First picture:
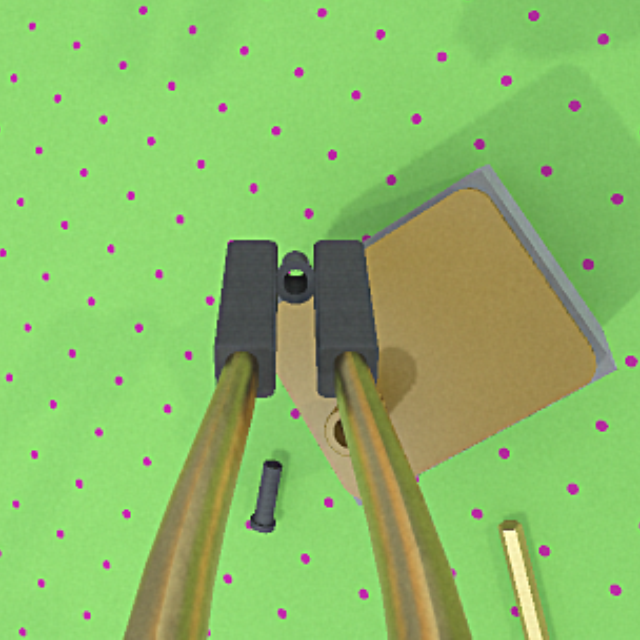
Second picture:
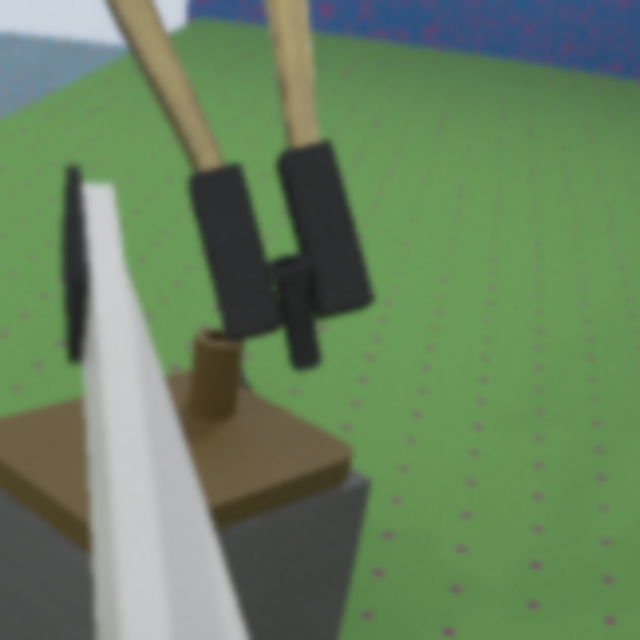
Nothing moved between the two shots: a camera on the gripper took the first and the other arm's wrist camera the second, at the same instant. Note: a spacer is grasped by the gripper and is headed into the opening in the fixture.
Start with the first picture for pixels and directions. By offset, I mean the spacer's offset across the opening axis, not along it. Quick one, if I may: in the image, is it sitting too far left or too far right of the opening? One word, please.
left

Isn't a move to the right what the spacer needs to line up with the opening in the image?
Yes

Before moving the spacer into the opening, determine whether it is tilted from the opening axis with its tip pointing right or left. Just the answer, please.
Left

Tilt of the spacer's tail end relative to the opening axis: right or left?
Right

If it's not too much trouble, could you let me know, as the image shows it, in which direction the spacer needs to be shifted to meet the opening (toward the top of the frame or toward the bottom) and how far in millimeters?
Toward the bottom of the frame, 40 mm

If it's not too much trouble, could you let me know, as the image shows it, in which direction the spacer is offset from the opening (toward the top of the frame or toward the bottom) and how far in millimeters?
Toward the top of the frame, 40 mm

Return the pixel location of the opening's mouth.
(347, 433)

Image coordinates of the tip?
(295, 264)

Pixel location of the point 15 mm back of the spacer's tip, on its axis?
(295, 276)

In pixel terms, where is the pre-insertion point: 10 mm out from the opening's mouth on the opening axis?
(337, 449)

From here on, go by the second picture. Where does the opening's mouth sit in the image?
(220, 336)

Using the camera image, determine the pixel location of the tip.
(306, 363)

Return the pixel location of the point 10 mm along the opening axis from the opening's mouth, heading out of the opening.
(224, 294)

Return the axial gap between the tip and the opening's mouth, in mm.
11

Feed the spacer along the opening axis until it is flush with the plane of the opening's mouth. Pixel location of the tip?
(298, 416)

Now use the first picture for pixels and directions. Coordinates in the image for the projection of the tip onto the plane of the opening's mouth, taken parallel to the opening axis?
(309, 258)

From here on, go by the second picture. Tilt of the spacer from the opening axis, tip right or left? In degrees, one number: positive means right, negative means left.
+17

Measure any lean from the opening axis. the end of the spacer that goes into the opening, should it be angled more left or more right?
left
